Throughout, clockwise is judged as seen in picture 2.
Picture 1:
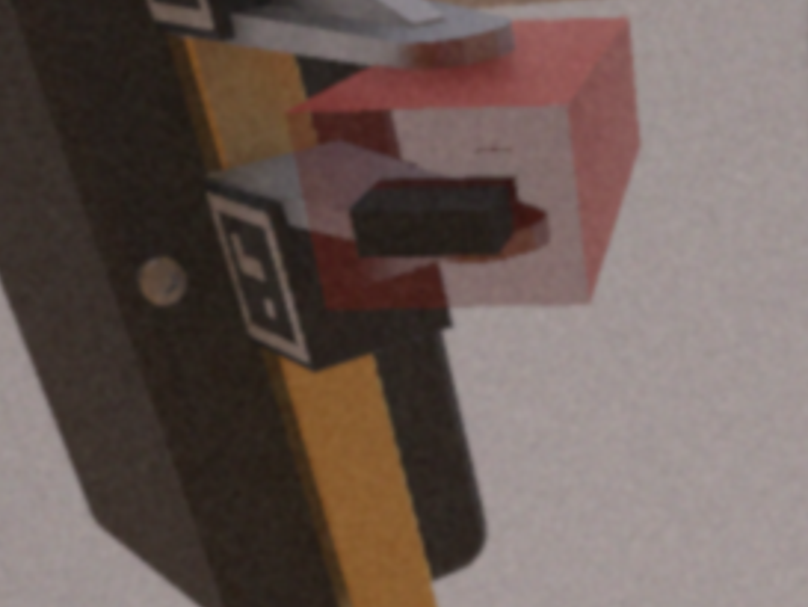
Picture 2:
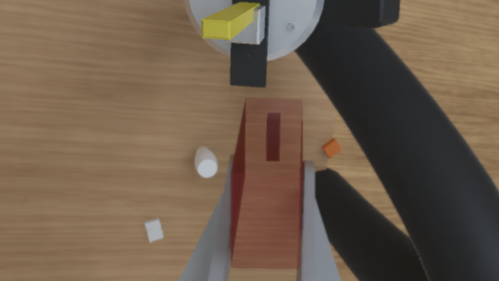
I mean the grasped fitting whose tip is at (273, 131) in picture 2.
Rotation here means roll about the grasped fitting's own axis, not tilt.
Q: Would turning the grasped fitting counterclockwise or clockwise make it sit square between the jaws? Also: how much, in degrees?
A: Clockwise, 3 degrees
